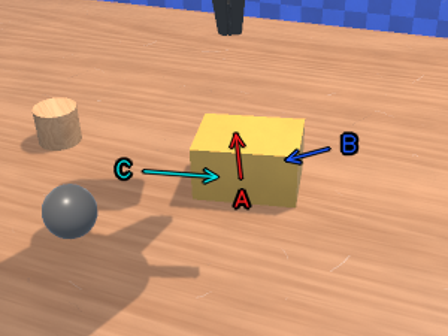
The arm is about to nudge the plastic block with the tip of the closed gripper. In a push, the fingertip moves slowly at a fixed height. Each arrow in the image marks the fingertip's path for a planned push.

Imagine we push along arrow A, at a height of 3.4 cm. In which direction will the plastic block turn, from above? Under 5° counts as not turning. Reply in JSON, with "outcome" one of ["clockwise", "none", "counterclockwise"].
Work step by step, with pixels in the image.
The push goes from (240, 178) to (235, 134).
In the image, it goes mostly up.
The center of mass is at (249, 159). Projected to the push's height, it's at (248, 144).
The push's line passes left of the center of mass.
Pushing up, left of the center of mass, turns it clockwise.
Answer: {"outcome": "clockwise"}
